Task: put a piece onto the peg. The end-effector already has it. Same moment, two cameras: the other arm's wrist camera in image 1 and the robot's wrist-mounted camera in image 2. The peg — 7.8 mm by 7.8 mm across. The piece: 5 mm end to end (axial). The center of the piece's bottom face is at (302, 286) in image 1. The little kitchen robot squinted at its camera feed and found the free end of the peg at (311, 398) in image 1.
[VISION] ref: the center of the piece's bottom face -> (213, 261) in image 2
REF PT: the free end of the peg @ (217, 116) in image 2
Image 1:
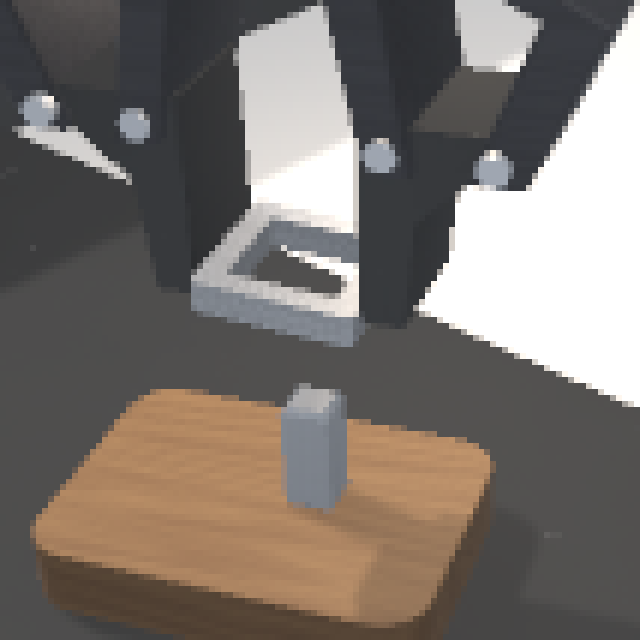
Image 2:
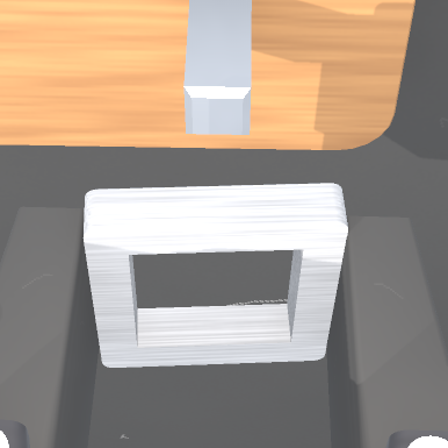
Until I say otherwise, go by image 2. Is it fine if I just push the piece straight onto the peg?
No. Swing the piece's rear end 4° to the left, pivoting on its leading end. Then guide it straight on.

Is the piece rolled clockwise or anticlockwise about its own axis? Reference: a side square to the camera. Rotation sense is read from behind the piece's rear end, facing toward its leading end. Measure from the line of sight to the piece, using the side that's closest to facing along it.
clockwise
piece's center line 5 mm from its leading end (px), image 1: (303, 257)
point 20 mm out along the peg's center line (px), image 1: (304, 288)
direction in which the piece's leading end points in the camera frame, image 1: [-0.02, 0.82, 0.57]
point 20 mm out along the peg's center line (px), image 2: (212, 250)
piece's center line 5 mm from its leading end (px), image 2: (215, 300)
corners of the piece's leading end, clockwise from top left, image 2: (83, 187), (343, 180), (319, 322), (103, 329)
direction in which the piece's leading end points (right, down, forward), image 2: [-0.06, -0.80, 0.59]
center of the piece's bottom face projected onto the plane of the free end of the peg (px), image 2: (217, 121)
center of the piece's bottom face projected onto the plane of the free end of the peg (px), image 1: (310, 402)

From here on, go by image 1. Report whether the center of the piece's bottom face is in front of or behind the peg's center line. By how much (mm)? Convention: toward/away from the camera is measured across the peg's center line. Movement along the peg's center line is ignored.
1 mm in front
